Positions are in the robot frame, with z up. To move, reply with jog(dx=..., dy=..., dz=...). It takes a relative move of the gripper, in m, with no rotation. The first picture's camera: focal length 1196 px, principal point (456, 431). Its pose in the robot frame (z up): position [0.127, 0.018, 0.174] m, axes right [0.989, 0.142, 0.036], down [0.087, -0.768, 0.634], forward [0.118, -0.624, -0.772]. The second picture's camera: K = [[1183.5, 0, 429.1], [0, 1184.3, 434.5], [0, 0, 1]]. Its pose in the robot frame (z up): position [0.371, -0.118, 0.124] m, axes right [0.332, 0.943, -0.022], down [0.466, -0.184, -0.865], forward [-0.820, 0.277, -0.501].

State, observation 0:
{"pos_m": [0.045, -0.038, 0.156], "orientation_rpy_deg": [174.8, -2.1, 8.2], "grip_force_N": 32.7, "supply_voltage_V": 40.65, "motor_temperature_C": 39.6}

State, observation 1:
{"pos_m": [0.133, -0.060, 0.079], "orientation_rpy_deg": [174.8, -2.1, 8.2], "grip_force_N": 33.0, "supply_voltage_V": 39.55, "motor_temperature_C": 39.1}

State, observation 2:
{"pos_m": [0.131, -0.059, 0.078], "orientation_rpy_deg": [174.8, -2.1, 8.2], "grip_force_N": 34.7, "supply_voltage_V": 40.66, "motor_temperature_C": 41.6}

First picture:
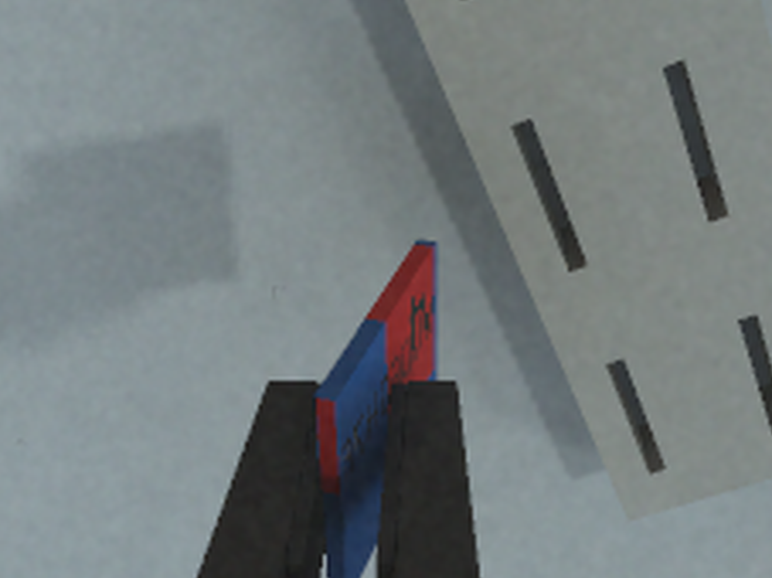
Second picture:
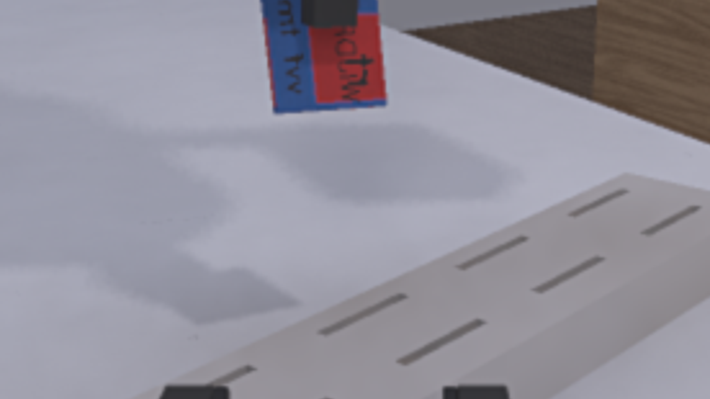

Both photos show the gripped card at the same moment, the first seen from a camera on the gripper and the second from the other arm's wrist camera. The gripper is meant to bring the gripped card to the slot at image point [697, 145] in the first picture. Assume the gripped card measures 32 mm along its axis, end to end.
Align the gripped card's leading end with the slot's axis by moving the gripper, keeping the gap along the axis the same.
jog(dx=0.036, dy=0.010, dz=0.000)
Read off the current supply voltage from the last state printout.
40.66 V
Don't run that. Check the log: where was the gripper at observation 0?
[0.045, -0.038, 0.156]
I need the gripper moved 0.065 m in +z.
jog(dx=0.000, dy=0.000, dz=0.065)
